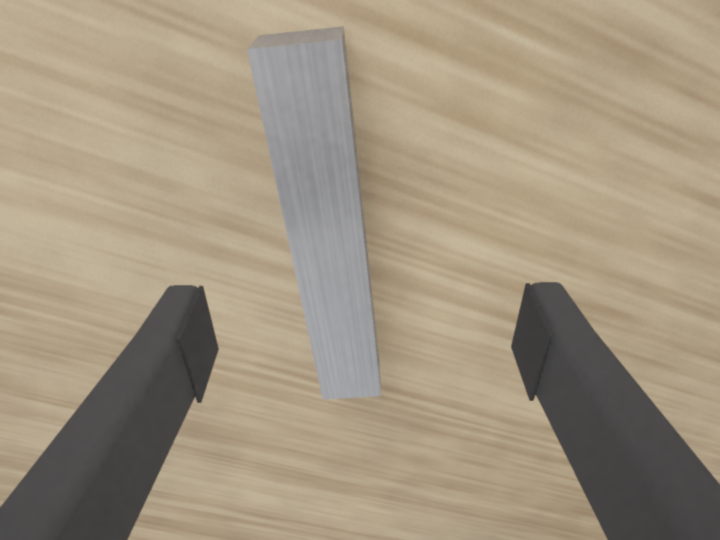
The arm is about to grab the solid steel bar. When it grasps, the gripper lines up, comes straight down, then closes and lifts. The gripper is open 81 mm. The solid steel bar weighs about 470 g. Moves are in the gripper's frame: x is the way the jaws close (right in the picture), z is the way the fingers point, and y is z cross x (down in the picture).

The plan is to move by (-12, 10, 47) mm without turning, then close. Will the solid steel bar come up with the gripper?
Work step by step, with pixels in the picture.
Open fingertips: (214, 250) and (442, 248)
Their height above the table: 8 mm
Way in: clear.
The fingers overlap it by 10 mm from their tips.
Width at the pads: 25 mm
Once gripped, the pads press on it head-on.
Weight: about 470 g
Center of mass: (331, 248), 1 mm horizontally from the middle of where it's gripped
The pads can hold that.
Answer: Yes.
